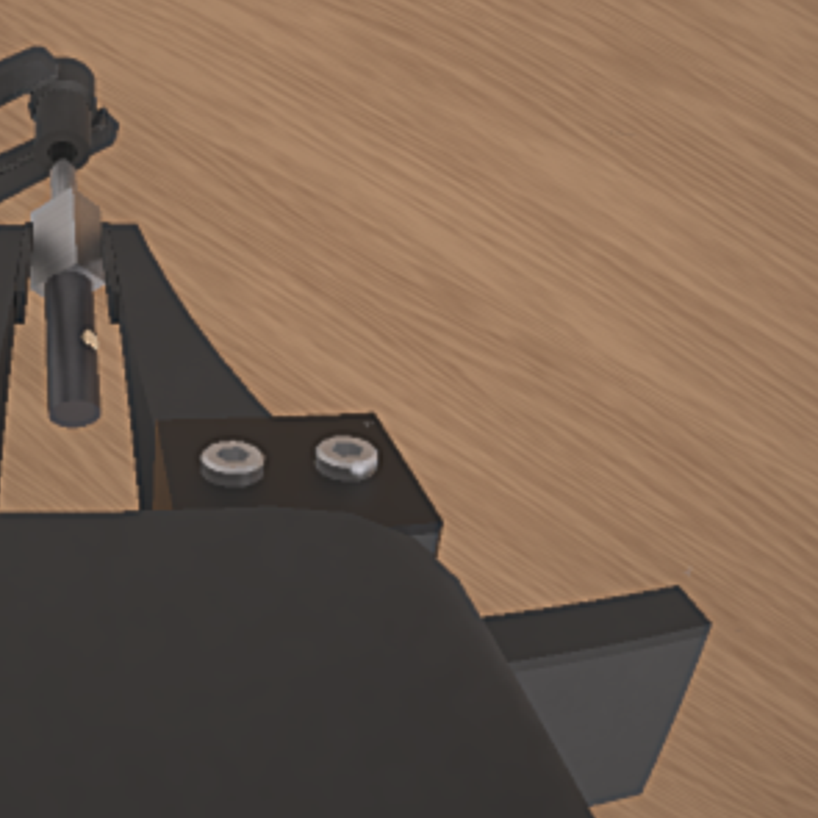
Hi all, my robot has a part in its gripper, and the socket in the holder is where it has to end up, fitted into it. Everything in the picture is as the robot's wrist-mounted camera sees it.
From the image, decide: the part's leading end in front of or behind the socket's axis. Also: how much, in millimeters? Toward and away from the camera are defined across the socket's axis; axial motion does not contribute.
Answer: 3 mm behind

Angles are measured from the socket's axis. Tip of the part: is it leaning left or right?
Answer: Left.

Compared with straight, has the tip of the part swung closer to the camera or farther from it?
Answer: closer

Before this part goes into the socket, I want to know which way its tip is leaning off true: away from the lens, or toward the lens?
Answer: Toward the lens
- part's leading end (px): (62, 164)
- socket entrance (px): (62, 152)
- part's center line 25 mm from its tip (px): (67, 265)
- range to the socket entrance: 18.8 cm
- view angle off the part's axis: 45°

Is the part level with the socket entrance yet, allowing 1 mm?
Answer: yes
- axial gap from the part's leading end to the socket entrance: 0 mm
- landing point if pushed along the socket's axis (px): (62, 163)
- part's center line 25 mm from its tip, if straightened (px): (62, 256)
